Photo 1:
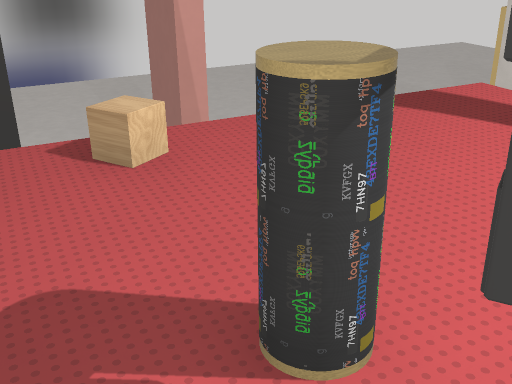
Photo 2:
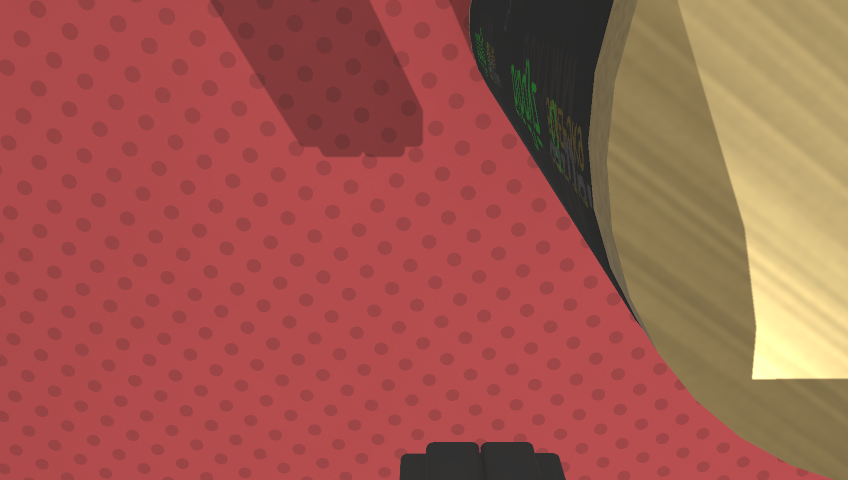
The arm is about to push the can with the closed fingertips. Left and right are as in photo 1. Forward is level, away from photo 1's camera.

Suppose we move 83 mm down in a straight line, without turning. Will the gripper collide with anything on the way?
Yes
